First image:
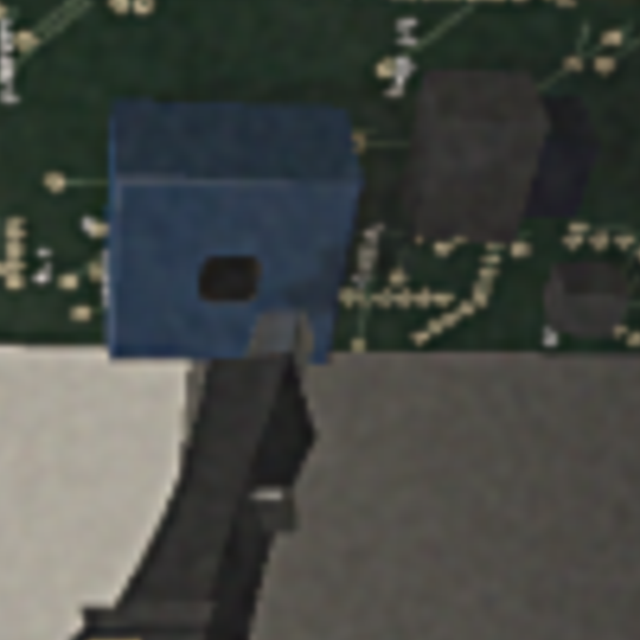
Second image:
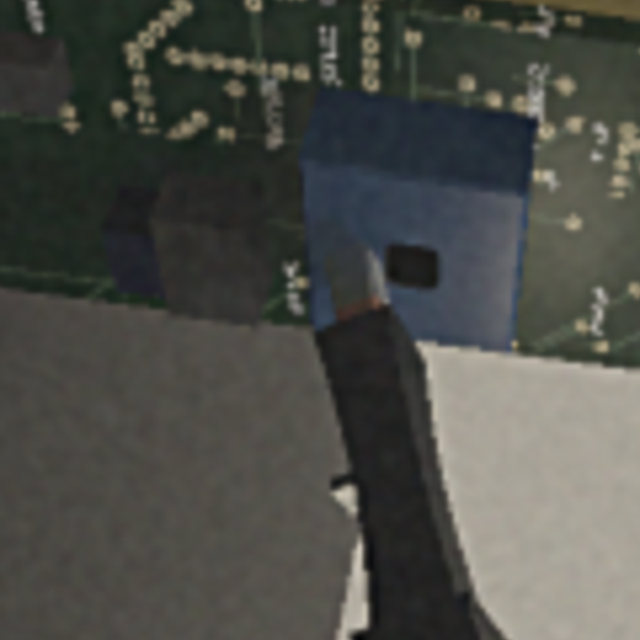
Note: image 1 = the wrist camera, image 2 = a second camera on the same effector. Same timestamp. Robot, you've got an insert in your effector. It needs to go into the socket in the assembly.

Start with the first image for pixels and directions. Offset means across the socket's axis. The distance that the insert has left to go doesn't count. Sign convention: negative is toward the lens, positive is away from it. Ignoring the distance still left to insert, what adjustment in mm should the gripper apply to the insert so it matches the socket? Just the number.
-3.1

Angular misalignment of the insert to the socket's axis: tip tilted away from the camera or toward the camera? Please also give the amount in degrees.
away, 8°

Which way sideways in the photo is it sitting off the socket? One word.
right

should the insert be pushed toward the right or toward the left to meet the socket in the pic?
toward the left

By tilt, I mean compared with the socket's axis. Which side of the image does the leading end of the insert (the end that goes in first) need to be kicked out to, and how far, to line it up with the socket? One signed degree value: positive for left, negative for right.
17°

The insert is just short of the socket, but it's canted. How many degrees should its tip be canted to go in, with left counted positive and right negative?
+17°

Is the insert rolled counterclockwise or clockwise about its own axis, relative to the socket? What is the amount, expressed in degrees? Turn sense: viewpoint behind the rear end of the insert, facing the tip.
Unclear from this view: somewhere between 15° counterclockwise and 49° counterclockwise. A closer look or another angle would help.
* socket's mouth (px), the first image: (230, 279)
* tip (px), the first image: (287, 329)
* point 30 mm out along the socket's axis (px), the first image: (271, 602)
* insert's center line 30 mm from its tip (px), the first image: (187, 620)
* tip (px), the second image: (352, 262)
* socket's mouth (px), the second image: (411, 267)
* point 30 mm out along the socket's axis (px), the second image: (349, 570)
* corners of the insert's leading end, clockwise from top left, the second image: (320, 256), (365, 239), (383, 269), (340, 285)
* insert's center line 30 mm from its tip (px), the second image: (424, 595)
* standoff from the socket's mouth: 2.9 mm
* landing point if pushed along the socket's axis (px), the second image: (358, 238)
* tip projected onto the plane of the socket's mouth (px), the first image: (283, 304)

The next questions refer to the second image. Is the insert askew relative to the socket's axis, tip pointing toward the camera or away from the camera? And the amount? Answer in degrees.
toward, 1°
